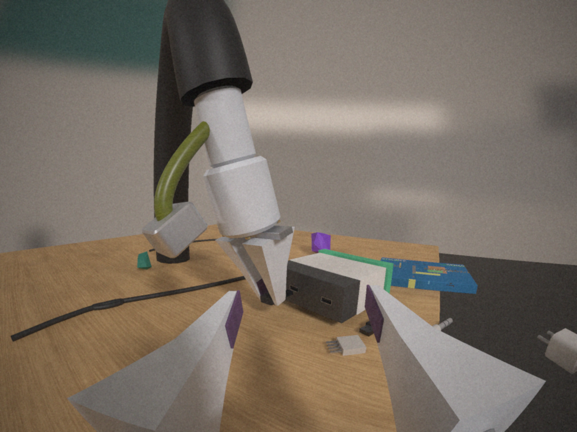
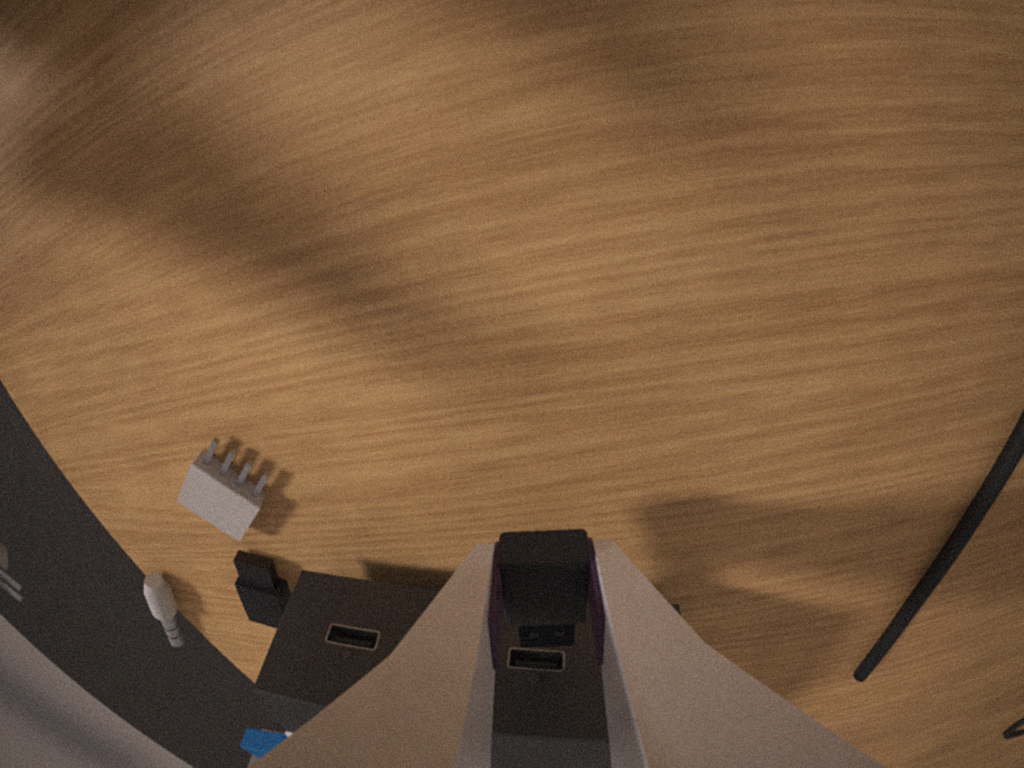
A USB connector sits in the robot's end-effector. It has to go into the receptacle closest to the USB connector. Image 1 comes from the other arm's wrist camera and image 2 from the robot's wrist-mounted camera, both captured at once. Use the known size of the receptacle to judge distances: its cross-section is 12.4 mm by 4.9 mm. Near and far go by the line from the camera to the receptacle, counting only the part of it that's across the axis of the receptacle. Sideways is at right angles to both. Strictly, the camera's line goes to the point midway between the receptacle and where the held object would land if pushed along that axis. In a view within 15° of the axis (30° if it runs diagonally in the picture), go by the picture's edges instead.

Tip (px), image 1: (288, 291)
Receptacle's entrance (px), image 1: (294, 288)
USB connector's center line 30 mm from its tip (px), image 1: (268, 299)
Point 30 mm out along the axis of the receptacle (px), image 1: (272, 295)
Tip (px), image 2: (547, 638)
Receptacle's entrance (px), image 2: (536, 659)
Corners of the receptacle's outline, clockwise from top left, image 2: (510, 648), (563, 652), (562, 670), (508, 666)
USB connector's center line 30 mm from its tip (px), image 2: (544, 557)
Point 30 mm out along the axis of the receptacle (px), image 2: (541, 587)
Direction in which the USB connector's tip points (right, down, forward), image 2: [0.06, 0.83, 0.55]
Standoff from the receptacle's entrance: 5.9 mm
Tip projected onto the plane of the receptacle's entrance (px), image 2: (545, 651)
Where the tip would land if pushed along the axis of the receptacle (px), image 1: (292, 290)

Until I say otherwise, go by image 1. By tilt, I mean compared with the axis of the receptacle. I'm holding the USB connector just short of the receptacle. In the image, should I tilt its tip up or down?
Down

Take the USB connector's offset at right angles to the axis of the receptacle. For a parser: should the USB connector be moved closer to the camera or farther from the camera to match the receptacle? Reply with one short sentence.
It should be moved closer to the camera.

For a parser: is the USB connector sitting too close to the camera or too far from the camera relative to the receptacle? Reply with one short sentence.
It is too far from the camera.

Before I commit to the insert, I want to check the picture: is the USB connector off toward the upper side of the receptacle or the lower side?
It's off toward the lower side in the picture.

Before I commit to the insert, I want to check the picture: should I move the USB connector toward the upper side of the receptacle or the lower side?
Move it toward the upper side in the picture.

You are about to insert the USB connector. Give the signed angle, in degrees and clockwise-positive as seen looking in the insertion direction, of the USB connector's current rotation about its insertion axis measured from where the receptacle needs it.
-5°

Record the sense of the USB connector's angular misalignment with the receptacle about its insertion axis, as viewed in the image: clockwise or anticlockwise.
anticlockwise

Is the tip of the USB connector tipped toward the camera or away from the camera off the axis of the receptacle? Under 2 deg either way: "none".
Away
